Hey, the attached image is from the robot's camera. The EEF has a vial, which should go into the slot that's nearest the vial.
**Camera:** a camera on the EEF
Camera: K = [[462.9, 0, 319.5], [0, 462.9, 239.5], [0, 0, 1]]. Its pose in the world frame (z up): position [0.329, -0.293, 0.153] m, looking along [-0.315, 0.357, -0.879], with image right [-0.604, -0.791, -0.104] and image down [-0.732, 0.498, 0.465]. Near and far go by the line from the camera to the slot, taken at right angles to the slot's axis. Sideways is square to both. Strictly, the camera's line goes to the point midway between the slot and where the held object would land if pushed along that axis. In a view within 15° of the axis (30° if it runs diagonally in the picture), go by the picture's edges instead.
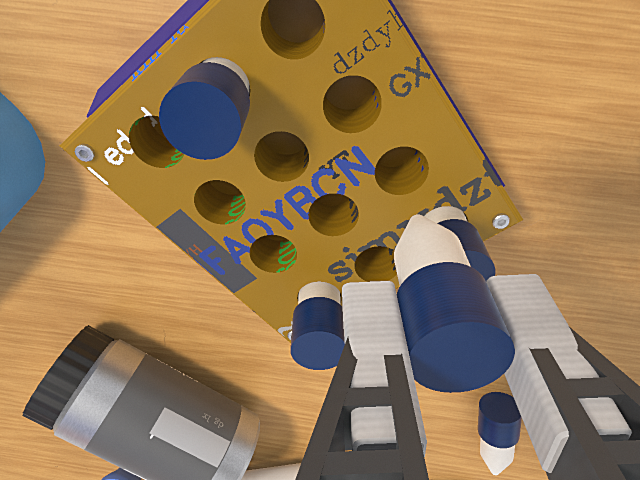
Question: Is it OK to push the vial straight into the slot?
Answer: Yes. It's lined up and straight, so guide it straight in.
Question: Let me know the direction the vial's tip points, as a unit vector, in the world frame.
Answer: [0.17, 0.00, -0.99]
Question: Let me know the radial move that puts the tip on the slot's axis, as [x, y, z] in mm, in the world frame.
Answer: [0.0, 0.1, 0.0]
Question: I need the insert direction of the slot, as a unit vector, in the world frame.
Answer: [0.16, 0.00, -0.99]
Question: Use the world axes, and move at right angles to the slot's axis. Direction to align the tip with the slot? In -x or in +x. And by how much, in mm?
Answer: 0.0 mm
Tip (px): [417, 220]
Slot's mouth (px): [401, 171]
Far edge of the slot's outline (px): [408, 193]
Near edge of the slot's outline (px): [394, 148]
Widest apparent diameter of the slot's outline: 55 px
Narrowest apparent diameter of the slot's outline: 47 px
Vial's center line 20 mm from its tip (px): [434, 276]
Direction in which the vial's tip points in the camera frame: [0.00, -0.58, 0.82]
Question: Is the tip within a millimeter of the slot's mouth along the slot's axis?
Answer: No
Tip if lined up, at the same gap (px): [416, 221]
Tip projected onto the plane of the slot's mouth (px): [402, 171]
